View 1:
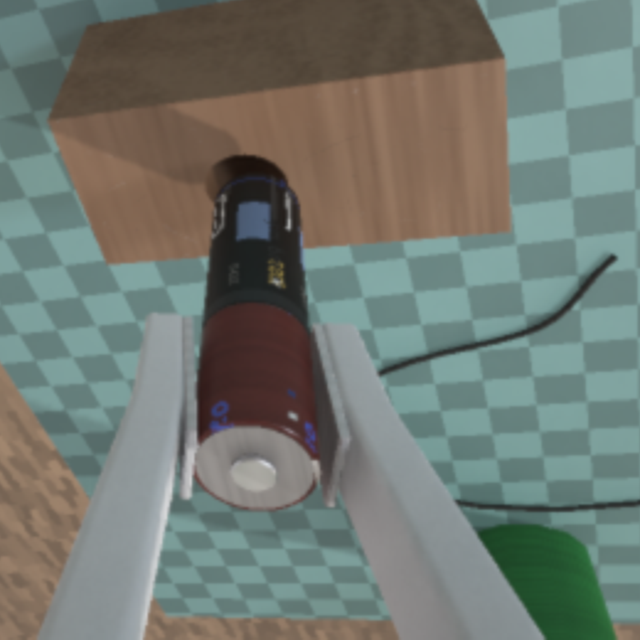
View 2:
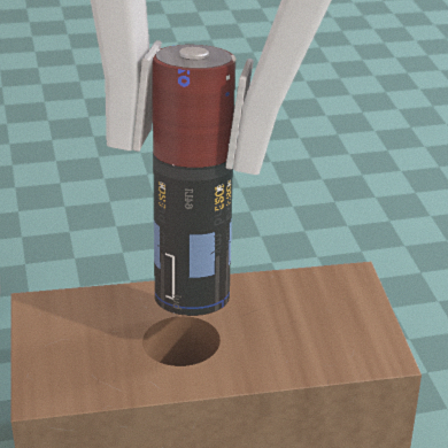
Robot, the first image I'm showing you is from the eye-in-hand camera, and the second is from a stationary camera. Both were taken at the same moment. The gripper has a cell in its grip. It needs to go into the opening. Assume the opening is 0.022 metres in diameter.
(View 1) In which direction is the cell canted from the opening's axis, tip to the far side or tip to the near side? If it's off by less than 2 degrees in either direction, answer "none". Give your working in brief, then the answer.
Tip at (256, 208)
50 mm back along its center line: (254, 369)
If it were straight, that would be at (252, 395)
The difference has a component of 23.3 px to the near side
At about 3.29 px/mm, that's 23.3 / 3.29 = 7.1 mm
Its back end leans asin(7.1 / 50) = 8° that way, so its tip points to the far side
Final answer: Far side
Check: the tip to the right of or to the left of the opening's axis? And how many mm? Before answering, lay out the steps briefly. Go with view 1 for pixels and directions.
Tip at (256, 208), opening at (246, 186)
Gap along the axis ≈ 12.3 mm
Pushed straight in, it lands at (257, 175)
Its miss has a component of 10.7 px right
Scale that way ≈ 3.86 px/mm
Offset = 10.7 / 3.86 = 2.8 mm
Final answer: 2.8 mm right
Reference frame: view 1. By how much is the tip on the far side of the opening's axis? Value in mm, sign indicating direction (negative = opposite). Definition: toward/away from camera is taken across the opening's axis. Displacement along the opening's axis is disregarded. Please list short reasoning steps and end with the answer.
View 1: tip at (256, 208), opening at (246, 186)
View 2: tip at (192, 297), opening at (181, 340)
Let g be the gap along the axis, d the offset away from view 1's camera, and s the offset to the right in view 1
s ≈ 2.8 mm
In view 1 it looks 5.1 mm out along the axis: 0.67 g + 0.74 d - 0.01 s = 5.1
In view 2 it looks 12.0 mm out along the axis: 0.76 g - 0.64 d - 0.07 s = 12.0
Solving: g = 12.4 mm, d = -4.3 mm
Final answer: -4.3
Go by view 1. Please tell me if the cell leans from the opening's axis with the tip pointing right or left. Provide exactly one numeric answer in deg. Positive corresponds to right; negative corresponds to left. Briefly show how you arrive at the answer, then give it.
Tip at (256, 208)
50 mm back along its center line: (254, 369)
If it were straight, that would be at (252, 395)
The difference has a component of 1.4 px right
At about 5.43 px/mm, that's 1.4 / 5.43 = 0.3 mm
Its back end leans asin(0.3 / 50) = 0° that way
Final answer: 0
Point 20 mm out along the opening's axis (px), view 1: (244, 243)
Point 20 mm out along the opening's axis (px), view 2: (180, 284)
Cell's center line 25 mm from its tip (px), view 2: (192, 217)
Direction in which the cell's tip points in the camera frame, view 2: [-0.07, 0.88, 0.47]
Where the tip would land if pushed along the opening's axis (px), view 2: (192, 331)
